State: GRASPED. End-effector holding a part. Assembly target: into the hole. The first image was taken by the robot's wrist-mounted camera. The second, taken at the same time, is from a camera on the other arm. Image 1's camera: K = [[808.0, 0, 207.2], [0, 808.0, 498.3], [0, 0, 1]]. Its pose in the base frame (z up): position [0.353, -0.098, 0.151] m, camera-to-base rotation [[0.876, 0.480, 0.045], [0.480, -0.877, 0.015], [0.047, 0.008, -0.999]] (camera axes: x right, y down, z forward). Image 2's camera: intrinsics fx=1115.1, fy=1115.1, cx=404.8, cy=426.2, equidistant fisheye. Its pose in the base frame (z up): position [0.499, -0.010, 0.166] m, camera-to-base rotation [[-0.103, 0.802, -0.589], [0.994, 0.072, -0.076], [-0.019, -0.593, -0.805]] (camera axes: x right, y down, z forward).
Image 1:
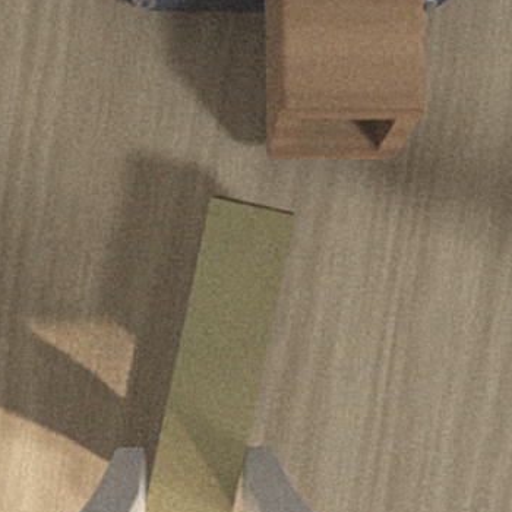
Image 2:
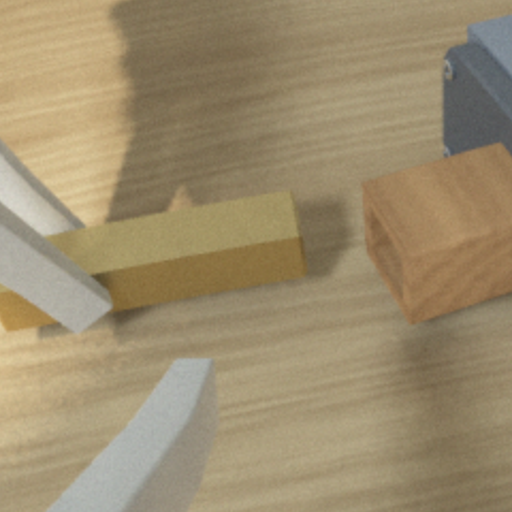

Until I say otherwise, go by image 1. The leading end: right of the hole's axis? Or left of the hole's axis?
Left

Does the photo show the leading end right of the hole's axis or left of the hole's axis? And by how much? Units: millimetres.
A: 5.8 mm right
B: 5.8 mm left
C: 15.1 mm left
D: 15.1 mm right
C

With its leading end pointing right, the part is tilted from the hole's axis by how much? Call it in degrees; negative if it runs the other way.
13

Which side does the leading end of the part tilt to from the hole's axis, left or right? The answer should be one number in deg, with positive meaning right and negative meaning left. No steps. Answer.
13

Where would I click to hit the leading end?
(252, 212)

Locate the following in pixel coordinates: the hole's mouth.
(341, 135)

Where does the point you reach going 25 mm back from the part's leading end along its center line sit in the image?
(221, 357)

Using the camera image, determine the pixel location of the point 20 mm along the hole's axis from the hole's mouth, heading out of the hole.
(342, 255)

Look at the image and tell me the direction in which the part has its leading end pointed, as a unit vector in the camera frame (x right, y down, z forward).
[0.21, -0.98, -0.02]

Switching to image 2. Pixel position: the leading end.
(301, 232)

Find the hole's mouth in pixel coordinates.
(386, 253)

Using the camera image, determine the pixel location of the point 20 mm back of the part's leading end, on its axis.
(201, 250)

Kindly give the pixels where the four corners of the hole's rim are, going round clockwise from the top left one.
(369, 205), (402, 257), (403, 302), (372, 250)

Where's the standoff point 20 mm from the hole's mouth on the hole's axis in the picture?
(287, 285)

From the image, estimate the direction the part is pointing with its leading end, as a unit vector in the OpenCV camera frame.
[0.98, -0.17, 0.08]

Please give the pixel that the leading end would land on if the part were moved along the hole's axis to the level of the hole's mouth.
(357, 214)

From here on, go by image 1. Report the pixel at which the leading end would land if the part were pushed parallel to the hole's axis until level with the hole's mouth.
(251, 141)

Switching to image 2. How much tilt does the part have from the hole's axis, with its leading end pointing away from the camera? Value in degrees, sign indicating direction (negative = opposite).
-10

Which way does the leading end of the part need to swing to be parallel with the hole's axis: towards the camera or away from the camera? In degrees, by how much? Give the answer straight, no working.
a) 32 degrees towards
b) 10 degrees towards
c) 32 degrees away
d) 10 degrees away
d

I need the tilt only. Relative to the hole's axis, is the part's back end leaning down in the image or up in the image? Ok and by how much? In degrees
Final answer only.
8 degrees up
